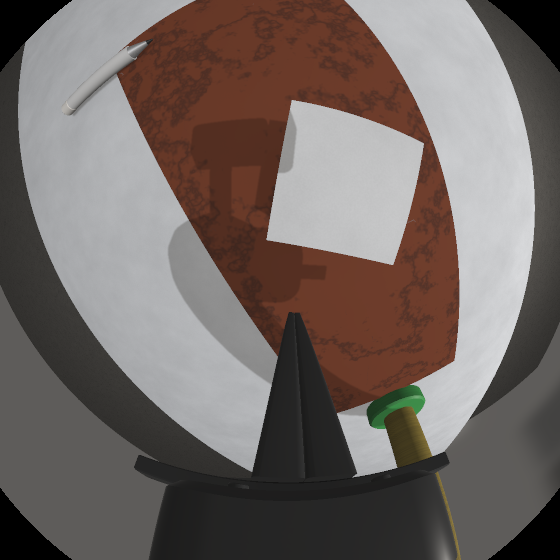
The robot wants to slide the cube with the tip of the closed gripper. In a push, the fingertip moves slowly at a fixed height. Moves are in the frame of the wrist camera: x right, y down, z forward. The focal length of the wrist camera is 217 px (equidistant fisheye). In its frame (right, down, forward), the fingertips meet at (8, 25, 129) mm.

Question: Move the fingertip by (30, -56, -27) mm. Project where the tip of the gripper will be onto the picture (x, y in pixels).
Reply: (355, 216)

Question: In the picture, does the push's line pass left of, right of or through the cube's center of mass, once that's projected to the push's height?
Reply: Right of it

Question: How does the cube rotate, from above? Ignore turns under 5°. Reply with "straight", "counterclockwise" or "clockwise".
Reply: counterclockwise

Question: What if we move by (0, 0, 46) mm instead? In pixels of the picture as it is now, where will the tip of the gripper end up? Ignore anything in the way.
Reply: (289, 310)

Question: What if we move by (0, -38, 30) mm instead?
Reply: (290, 261)

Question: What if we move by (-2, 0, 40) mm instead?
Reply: (287, 311)

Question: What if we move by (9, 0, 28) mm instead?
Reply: (303, 313)

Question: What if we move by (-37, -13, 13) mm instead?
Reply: (236, 297)

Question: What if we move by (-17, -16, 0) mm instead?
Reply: (265, 294)

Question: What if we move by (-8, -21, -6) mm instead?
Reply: (279, 285)

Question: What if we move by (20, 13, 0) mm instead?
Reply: (325, 340)
